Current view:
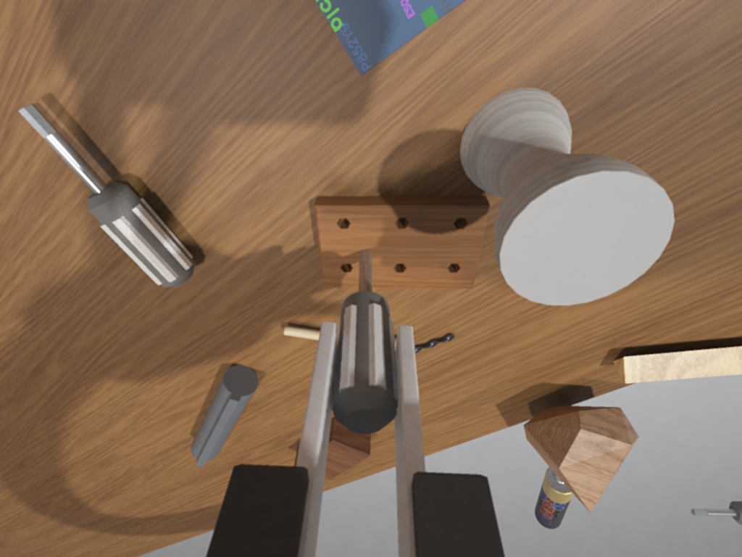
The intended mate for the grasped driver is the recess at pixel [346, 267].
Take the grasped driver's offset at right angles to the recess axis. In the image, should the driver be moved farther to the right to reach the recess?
No
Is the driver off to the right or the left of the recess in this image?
The right
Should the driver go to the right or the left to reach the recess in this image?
The left
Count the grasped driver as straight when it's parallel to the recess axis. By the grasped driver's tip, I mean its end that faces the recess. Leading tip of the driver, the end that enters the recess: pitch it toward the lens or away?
Toward the lens
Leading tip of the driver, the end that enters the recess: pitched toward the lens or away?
Away
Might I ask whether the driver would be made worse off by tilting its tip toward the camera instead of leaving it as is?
No
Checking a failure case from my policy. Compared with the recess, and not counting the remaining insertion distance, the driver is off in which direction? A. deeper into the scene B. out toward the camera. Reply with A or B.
B
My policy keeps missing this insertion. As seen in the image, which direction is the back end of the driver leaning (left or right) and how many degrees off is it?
Right, 2 degrees
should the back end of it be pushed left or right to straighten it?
left
